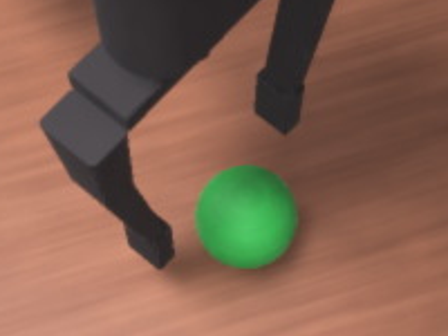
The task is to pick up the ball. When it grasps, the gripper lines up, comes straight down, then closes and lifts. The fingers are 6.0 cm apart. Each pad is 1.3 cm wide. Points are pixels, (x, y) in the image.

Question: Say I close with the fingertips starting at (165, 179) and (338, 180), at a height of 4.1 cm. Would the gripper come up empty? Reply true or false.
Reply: true
